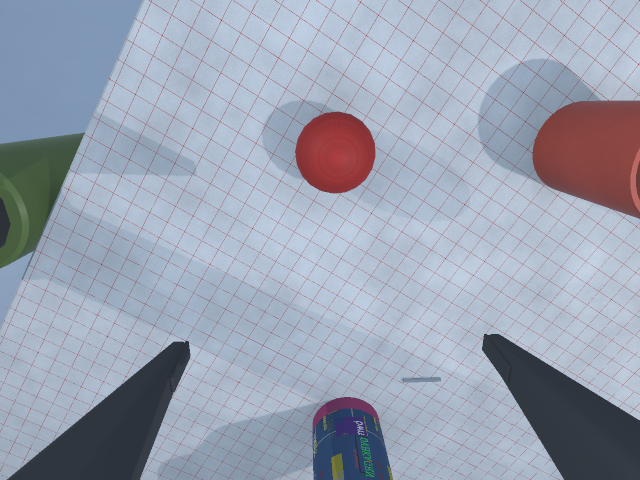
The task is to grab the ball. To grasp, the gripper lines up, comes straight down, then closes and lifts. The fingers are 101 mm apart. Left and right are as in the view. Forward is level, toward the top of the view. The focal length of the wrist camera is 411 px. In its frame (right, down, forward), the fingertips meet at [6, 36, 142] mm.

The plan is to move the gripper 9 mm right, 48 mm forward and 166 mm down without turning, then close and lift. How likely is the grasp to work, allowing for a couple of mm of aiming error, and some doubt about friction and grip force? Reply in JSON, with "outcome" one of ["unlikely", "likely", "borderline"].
{"outcome": "likely"}

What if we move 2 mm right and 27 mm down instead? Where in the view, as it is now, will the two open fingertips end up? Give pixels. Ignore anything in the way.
[211, 310] and [458, 305]

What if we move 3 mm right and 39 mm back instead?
[208, 439] and [477, 431]

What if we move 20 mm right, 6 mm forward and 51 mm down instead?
[261, 272] and [481, 268]
